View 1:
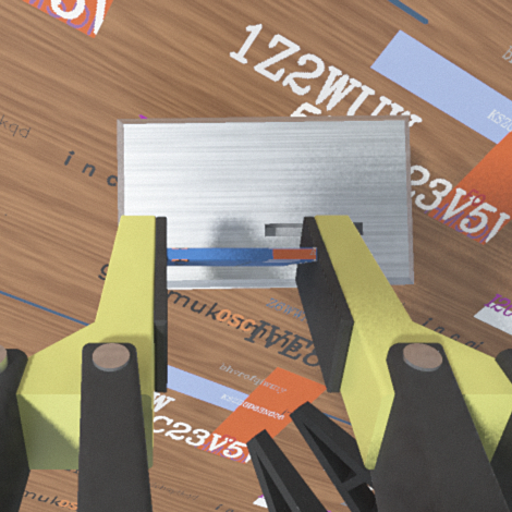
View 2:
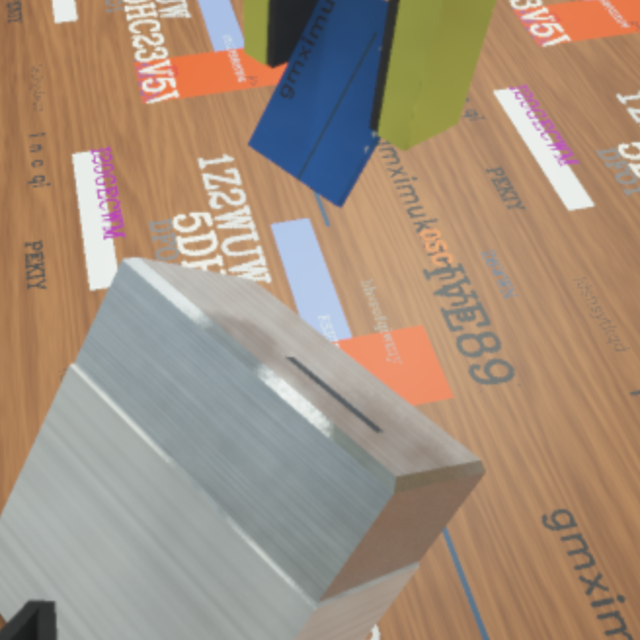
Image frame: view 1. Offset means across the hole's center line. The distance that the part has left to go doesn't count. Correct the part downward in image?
No

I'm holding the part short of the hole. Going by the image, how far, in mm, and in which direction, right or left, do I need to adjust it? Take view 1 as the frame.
25.9 mm, right

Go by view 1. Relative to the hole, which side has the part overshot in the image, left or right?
Left

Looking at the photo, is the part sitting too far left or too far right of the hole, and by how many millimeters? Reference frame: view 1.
Too far left, 25.9 mm
